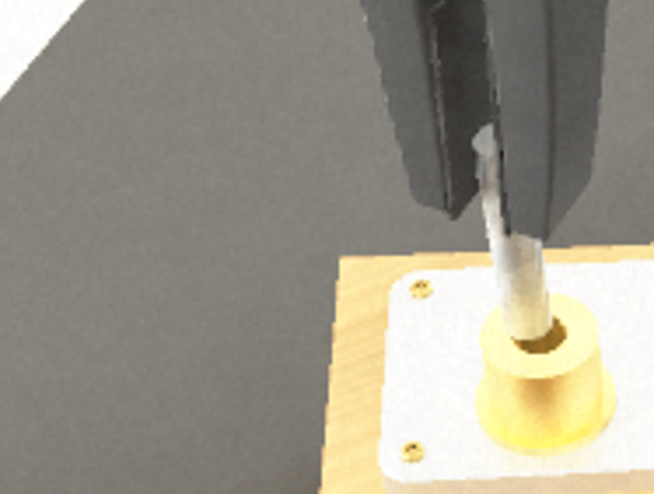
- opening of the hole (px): (539, 334)
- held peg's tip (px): (528, 323)
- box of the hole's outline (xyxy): [513, 315, 565, 352]
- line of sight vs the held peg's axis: 46 degrees
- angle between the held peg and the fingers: 3 degrees
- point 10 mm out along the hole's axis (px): (535, 290)
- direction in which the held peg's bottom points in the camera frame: [0.01, 0.73, 0.69]
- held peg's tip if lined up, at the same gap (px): (539, 332)
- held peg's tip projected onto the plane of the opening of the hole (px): (528, 324)
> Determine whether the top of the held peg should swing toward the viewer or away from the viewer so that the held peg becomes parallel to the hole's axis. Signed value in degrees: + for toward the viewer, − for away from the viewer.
2
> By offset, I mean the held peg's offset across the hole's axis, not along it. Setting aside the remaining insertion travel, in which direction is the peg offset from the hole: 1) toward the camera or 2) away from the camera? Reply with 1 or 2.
2
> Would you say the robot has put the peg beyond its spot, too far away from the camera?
Yes
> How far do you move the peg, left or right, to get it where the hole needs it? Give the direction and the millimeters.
1.6 mm right
